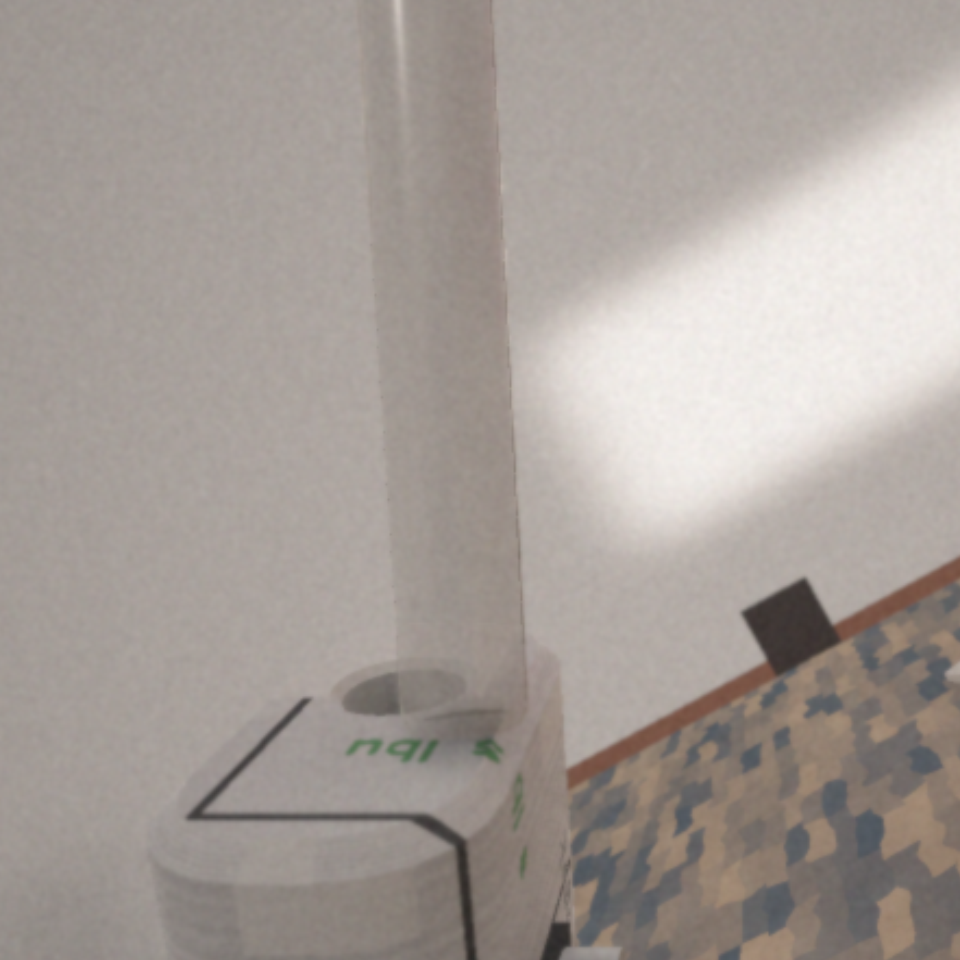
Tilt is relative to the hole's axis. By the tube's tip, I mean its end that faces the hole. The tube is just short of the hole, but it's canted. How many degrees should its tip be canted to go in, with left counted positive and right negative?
-2°
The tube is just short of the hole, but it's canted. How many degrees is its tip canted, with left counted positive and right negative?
+2°
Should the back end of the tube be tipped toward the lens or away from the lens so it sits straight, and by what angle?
Toward the lens, 11°
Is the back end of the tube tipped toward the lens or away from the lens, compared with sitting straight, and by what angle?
Away from the lens, 11°
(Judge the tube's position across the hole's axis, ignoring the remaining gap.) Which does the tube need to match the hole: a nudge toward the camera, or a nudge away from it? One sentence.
It needs a nudge away from the camera.
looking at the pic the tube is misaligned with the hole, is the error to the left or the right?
to the right
